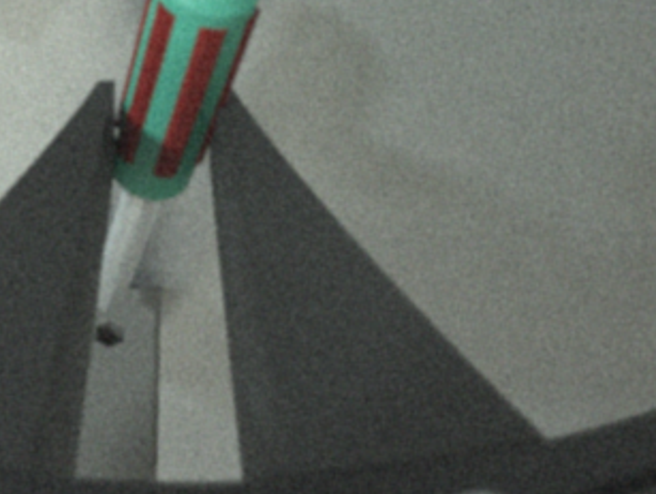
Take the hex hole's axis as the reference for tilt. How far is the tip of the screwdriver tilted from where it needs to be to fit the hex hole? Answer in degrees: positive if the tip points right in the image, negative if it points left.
-10.6°

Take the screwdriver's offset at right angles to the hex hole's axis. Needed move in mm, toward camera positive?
2 mm

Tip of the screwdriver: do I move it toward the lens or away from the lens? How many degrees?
Toward the lens, 3.3°
